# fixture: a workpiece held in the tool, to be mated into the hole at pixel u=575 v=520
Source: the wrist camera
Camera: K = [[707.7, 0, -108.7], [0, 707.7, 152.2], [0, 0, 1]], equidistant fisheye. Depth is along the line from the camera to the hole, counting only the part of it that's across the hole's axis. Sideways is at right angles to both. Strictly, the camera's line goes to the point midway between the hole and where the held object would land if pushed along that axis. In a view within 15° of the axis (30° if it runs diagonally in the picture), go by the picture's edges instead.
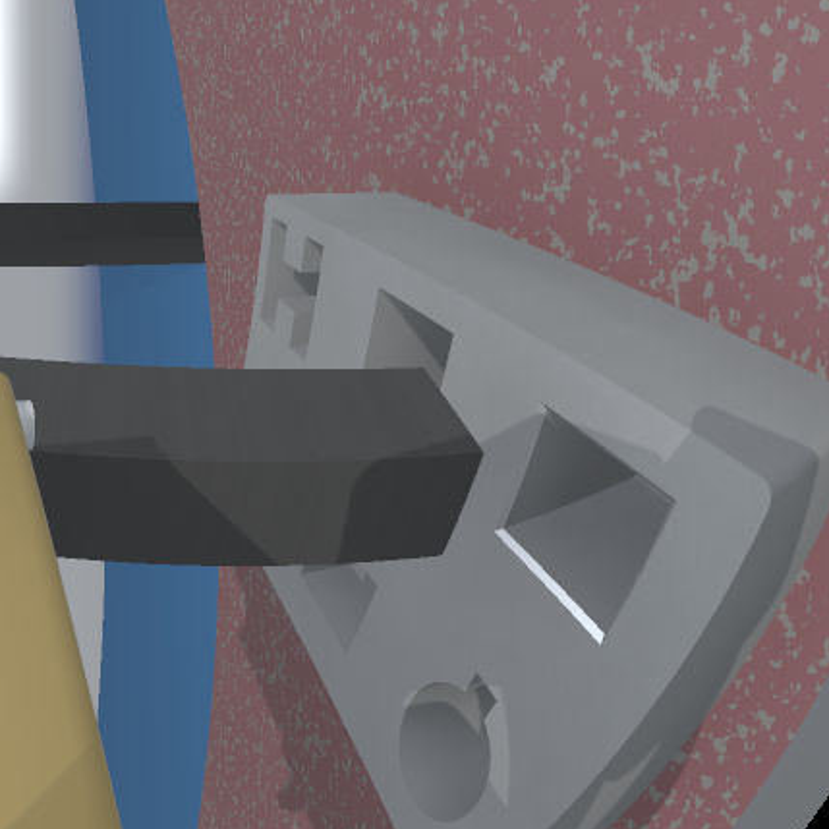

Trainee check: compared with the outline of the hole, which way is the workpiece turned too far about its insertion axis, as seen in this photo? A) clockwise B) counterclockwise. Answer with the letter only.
A

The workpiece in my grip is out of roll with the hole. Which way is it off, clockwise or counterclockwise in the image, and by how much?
Clockwise, by 2.6°.

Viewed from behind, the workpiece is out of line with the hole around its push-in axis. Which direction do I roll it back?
Counterclockwise

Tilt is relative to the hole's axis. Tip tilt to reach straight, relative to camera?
10.0° away from the camera.

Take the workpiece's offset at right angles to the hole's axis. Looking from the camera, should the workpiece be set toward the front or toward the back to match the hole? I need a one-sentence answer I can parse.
It should be set toward the front.

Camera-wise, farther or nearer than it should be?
Farther

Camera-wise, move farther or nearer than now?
Nearer

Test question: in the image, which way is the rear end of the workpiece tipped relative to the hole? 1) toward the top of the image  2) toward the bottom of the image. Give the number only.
1

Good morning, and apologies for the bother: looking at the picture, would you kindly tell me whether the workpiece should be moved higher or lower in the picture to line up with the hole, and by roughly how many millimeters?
Lower, by 16 mm

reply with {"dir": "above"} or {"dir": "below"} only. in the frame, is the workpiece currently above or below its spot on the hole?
{"dir": "above"}
